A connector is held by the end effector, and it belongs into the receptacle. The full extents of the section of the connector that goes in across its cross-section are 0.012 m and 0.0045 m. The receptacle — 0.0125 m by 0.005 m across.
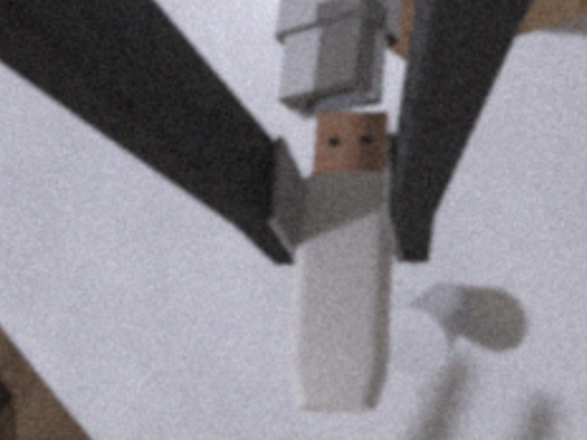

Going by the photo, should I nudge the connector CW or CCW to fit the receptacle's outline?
Nudge it 24° CCW.

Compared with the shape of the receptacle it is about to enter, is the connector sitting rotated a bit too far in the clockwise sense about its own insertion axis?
Yes

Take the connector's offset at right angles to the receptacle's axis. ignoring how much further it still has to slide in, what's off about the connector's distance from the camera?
it's too close

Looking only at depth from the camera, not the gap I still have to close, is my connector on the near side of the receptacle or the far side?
It's on the near side.

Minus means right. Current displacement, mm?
-5 mm
